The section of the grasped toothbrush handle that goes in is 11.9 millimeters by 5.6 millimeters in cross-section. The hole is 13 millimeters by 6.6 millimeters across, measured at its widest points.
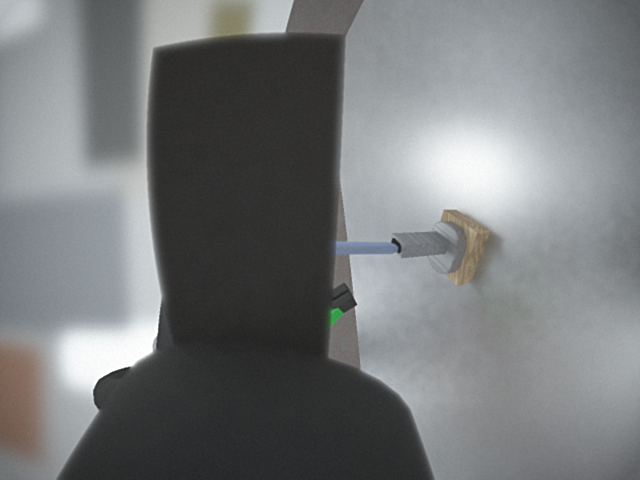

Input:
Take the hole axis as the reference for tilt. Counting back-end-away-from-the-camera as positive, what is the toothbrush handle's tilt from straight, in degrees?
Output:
9 degrees

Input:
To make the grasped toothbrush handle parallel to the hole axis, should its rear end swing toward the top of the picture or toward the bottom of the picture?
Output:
down

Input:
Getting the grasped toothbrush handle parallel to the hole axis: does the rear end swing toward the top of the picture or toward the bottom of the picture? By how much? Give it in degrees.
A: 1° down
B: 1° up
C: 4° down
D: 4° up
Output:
C

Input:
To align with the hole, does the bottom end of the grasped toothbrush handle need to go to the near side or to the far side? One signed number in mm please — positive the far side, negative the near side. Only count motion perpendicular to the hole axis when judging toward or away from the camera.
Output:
0.5

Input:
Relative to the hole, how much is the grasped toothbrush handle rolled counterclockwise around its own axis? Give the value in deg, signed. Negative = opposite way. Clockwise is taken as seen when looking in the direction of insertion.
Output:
12

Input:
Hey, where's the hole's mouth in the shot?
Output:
(396, 245)

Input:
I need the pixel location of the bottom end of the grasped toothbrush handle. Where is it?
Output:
(395, 247)

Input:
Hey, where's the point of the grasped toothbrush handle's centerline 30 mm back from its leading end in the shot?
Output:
(348, 247)

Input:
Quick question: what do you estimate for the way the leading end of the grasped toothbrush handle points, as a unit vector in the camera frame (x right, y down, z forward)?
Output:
[0.99, 0.01, 0.13]

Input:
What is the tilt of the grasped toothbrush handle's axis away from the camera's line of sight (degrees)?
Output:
67°

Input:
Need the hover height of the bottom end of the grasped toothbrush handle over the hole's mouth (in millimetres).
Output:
0.8 mm

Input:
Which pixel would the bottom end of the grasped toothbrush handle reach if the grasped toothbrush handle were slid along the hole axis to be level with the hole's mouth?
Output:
(396, 247)

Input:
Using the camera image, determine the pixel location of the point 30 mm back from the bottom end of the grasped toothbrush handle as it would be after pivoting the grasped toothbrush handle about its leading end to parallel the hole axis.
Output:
(351, 250)

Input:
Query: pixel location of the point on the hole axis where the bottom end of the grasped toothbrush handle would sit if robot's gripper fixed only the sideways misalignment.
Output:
(395, 245)
